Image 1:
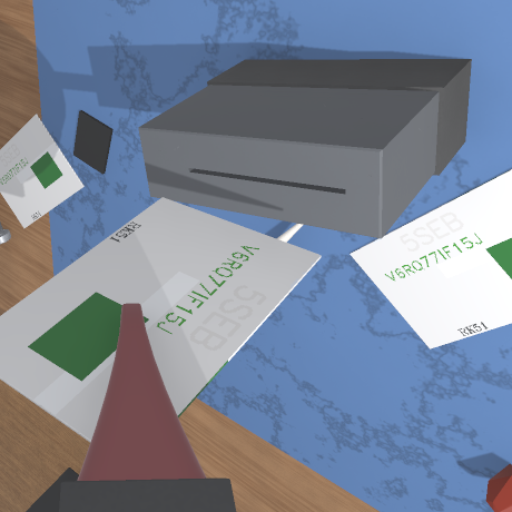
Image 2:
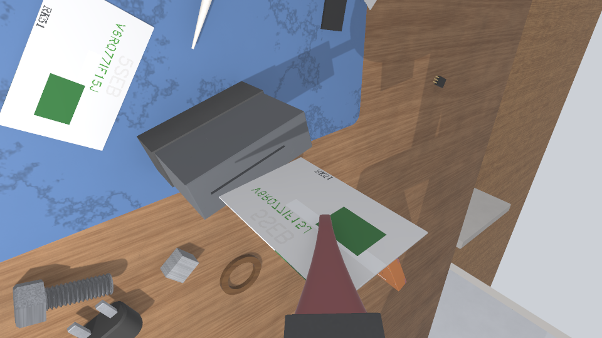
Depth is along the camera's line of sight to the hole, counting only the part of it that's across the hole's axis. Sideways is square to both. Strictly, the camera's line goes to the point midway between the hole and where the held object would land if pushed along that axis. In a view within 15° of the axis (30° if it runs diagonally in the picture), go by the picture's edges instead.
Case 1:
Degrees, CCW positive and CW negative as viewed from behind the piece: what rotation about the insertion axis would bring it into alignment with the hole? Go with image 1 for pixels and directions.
10°
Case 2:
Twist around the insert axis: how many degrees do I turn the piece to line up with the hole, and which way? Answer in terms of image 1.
10°, counterclockwise
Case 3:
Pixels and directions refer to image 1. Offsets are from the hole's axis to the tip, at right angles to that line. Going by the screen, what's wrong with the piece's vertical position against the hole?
It's low
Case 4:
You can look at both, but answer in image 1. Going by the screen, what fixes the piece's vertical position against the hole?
Bring it higher
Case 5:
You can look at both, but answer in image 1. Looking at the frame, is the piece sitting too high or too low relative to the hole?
Too low
